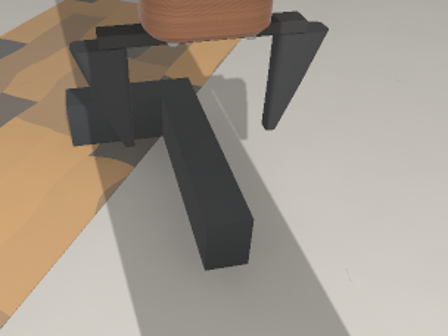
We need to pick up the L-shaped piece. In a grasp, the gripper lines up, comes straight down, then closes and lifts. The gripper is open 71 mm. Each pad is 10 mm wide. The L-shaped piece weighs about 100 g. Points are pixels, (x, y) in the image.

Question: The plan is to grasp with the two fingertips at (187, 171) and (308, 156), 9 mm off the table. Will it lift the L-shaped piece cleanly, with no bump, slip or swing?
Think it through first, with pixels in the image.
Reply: Way in: a finger hits the L-shaped piece at (189, 145).
Answer: No
